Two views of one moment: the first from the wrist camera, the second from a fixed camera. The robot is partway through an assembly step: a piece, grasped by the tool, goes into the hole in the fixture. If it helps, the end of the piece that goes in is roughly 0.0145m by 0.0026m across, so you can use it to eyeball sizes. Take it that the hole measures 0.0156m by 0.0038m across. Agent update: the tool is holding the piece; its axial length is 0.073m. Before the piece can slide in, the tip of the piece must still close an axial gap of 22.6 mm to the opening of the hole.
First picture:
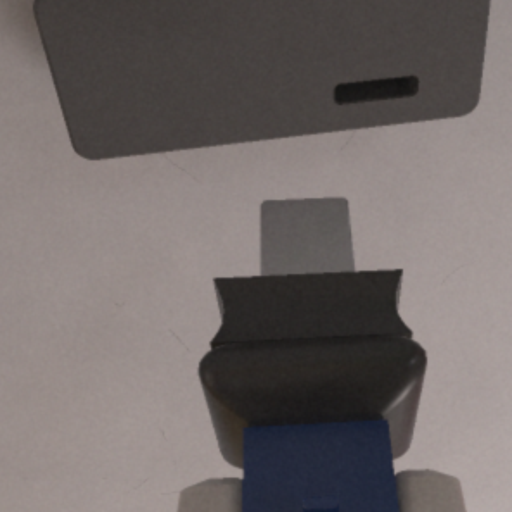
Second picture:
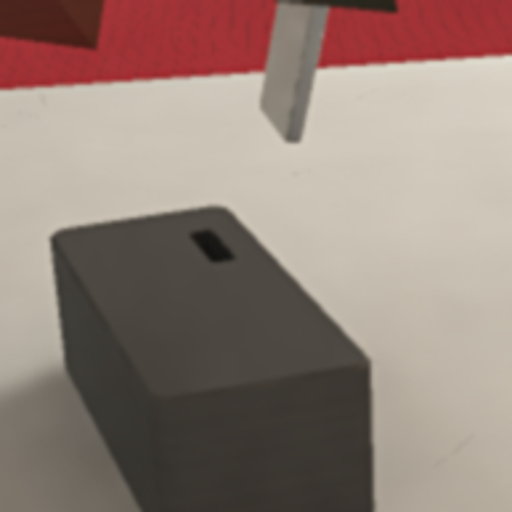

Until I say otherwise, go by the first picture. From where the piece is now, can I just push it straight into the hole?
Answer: Not yet. Tilt the piece's tail end 10° right and 9° toward the camera, pivoting on its leading end. Shift the piece 18.8 mm right and 1.9 mm toward the camera. Then slide it straight in.
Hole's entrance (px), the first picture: [376, 90]
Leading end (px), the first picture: [304, 203]
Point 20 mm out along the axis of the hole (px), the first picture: [404, 145]
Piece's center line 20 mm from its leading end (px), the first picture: [309, 302]
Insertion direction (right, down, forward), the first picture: [-0.18, -0.62, 0.76]
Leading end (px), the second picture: [279, 125]
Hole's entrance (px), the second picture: [211, 245]
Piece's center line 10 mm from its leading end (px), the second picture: [292, 57]
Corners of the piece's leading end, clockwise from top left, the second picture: [258, 107], [274, 108], [301, 143], [285, 142]
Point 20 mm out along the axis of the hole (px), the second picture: [202, 121]
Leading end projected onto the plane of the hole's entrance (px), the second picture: [286, 273]
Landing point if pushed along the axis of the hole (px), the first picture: [285, 135]
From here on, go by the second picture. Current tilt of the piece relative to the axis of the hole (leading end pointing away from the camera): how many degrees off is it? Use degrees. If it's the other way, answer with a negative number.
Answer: 4
